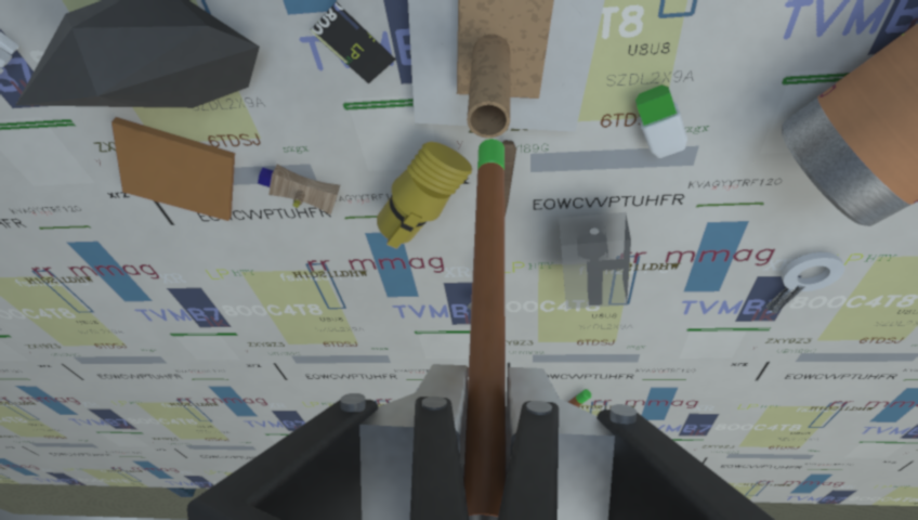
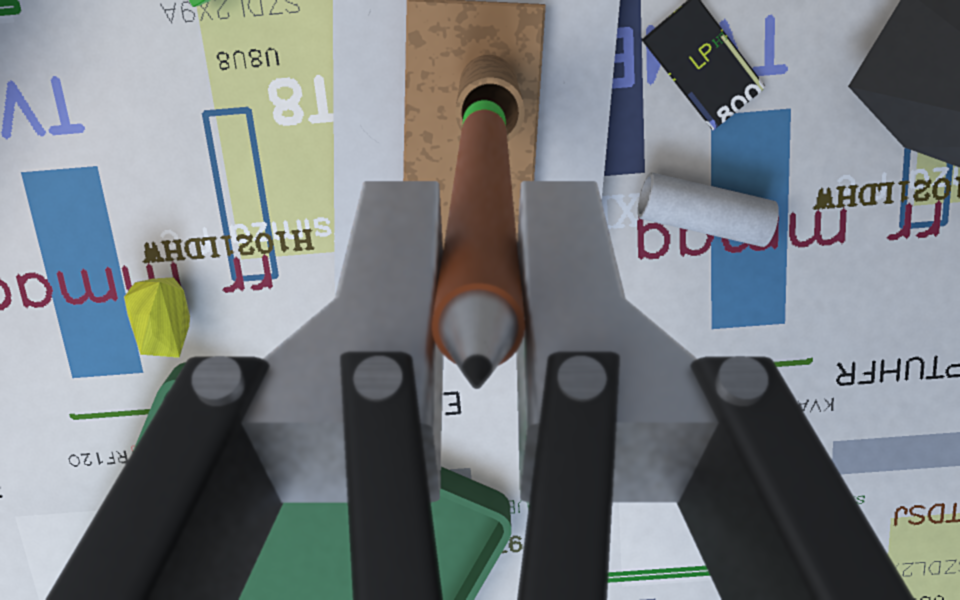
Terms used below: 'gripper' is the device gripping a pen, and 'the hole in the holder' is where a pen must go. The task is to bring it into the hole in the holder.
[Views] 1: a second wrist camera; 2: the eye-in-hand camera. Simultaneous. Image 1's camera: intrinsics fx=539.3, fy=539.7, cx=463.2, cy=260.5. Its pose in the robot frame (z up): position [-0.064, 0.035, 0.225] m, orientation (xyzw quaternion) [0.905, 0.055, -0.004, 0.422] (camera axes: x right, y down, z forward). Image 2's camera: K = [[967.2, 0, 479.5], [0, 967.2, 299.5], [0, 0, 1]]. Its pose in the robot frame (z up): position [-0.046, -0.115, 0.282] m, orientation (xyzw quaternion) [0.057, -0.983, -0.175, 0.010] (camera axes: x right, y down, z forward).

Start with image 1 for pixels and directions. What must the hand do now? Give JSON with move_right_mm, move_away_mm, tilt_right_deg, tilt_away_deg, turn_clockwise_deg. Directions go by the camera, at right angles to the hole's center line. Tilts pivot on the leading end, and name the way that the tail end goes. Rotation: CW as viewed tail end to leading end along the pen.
{"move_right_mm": -1.4, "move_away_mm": -0.6, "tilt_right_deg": -1, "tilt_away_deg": 0, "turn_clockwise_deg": 0}
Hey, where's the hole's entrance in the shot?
[488, 120]
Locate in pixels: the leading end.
[491, 147]
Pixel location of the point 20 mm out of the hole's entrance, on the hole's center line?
[487, 155]
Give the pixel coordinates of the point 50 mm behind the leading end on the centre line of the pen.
[489, 258]
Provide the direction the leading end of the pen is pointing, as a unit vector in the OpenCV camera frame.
[0.05, -0.77, 0.64]
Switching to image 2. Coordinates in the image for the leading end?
[484, 121]
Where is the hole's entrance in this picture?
[490, 112]
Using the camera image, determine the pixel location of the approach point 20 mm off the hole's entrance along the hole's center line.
[491, 128]
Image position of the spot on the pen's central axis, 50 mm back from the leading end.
[482, 172]
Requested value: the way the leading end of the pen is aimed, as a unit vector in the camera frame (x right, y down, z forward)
[0.01, -0.34, 0.94]
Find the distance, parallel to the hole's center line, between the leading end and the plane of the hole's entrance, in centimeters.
1.5 cm
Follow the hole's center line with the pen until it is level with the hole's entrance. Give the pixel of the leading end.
[484, 109]
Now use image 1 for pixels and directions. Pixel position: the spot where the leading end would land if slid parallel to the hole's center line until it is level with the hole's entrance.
[492, 121]
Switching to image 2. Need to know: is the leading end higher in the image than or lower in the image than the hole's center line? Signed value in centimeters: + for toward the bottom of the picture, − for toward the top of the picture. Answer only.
-0.1
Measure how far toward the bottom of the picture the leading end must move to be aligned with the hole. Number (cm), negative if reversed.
0.1
